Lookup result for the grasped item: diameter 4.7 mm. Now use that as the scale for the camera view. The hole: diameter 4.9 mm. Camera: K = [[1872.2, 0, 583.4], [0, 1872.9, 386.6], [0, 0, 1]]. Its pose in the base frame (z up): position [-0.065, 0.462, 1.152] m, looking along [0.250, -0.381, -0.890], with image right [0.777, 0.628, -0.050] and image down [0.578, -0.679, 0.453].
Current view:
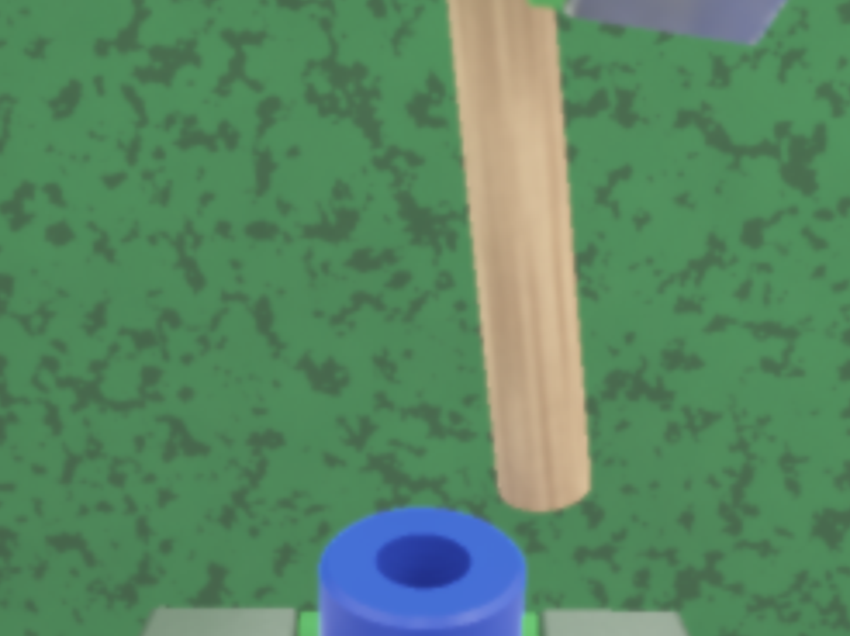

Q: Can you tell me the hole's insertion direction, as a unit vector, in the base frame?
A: [0.57, -0.82, -0.04]

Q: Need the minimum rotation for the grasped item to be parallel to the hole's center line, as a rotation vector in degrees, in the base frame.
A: [-1, 0, -8]

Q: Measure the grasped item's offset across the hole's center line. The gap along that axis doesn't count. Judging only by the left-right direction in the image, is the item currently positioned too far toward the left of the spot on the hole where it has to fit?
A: No

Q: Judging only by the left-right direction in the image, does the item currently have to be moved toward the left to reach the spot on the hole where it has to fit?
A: Yes

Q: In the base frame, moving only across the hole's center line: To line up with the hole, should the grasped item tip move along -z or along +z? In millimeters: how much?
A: +z, 2.0 mm

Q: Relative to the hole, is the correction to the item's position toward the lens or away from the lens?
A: Toward the lens

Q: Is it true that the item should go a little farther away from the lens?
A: No

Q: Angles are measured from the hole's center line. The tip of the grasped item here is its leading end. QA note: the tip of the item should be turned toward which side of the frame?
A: Left

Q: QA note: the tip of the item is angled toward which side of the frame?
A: Right
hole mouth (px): (423, 560)
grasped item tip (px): (544, 485)
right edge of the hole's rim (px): (471, 562)
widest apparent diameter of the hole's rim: 96 px
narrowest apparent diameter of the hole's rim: 55 px
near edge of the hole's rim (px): (420, 588)
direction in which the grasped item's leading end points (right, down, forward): [0.07, 0.87, 0.49]
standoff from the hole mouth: 3.9 mm
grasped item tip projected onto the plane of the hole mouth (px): (540, 548)
